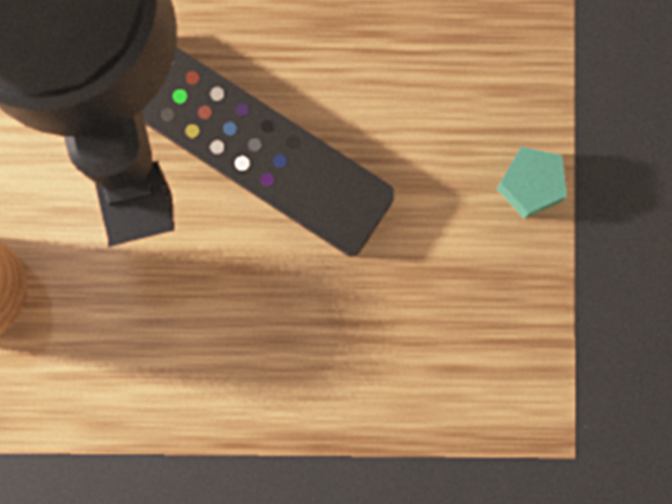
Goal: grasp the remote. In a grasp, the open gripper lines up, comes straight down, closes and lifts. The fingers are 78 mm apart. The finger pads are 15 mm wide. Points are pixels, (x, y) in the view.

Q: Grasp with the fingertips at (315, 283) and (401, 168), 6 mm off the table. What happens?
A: It's held firmly, and lifts cleanly.
